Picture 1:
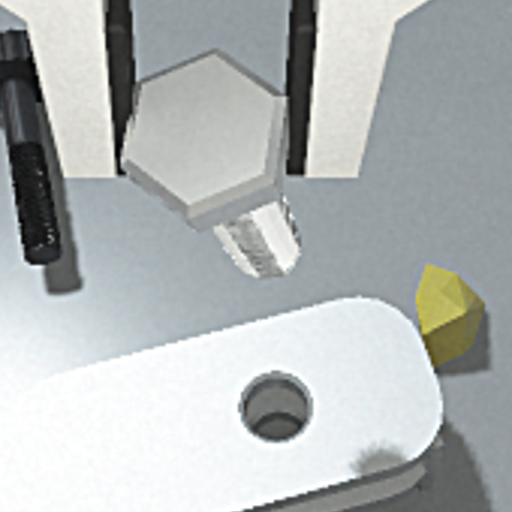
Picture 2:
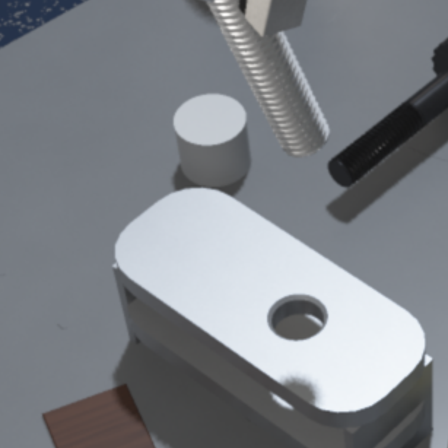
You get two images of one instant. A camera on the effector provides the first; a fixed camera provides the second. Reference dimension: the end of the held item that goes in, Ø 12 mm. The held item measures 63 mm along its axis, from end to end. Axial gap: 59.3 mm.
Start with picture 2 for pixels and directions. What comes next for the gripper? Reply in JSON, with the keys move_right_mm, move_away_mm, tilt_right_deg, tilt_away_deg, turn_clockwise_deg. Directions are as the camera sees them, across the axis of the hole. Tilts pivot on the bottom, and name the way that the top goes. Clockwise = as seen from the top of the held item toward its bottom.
{"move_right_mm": -6.2, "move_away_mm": -3.0, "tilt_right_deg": 15, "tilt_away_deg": 2, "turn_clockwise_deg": 0}
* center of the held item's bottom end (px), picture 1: (266, 245)
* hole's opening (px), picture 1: (276, 406)
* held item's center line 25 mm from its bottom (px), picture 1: (245, 208)
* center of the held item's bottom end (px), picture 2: (305, 138)
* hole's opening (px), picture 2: (297, 317)
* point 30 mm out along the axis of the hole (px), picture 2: (288, 237)
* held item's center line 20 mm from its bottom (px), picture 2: (276, 79)
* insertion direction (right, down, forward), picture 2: [0.02, 0.59, 0.81]
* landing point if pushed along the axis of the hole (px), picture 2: (320, 305)
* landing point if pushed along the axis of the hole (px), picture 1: (276, 374)

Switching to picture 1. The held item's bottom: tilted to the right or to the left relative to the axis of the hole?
right

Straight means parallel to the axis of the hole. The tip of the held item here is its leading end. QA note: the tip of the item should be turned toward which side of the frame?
Left

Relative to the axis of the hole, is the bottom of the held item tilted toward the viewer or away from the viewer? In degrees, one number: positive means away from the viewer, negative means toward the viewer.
+14

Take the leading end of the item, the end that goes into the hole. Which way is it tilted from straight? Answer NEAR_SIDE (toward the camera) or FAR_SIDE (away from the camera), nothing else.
FAR_SIDE
